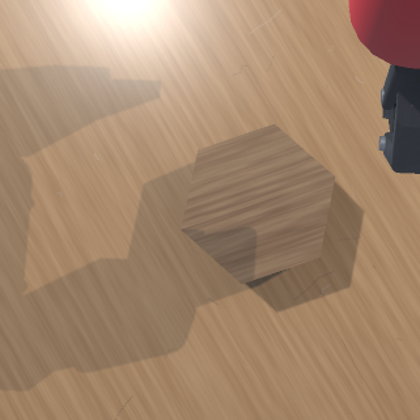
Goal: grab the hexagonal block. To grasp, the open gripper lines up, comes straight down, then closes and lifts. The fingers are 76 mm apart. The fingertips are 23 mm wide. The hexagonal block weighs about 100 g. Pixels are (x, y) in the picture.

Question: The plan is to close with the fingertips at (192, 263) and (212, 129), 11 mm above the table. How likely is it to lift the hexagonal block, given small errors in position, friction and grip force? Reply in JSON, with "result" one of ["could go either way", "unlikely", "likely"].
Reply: {"result": "could go either way"}
